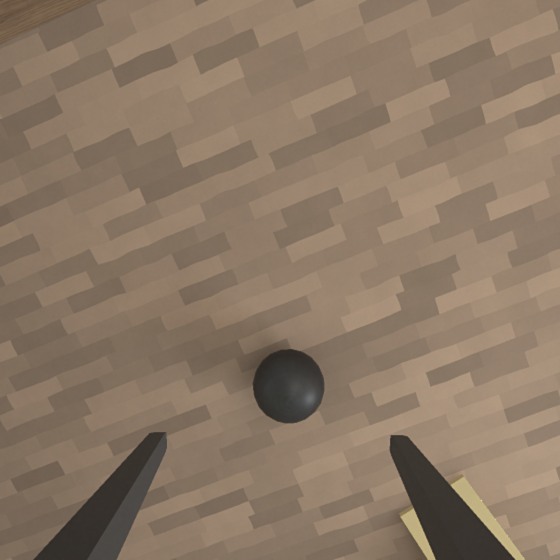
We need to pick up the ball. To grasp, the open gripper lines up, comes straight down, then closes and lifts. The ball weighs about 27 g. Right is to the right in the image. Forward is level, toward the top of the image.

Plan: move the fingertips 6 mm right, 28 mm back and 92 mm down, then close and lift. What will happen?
It's held firmly, and lifts cleanly.
